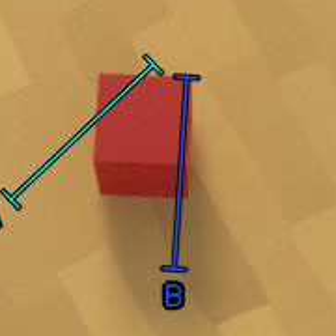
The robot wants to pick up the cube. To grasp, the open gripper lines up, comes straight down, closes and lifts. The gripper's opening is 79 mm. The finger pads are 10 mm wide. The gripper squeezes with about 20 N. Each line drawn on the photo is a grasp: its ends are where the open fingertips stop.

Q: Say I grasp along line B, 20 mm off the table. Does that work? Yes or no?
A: Yes
